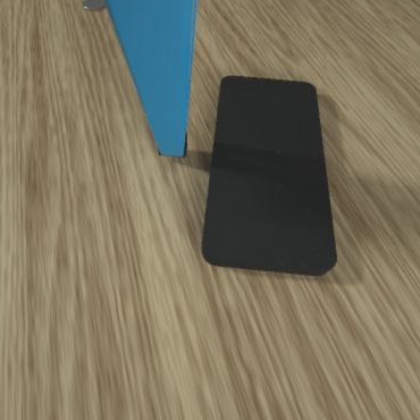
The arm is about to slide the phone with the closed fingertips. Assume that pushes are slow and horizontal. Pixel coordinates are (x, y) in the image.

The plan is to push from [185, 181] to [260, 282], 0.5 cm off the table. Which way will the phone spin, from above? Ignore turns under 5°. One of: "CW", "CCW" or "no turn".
CCW

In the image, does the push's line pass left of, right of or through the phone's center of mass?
Left of it
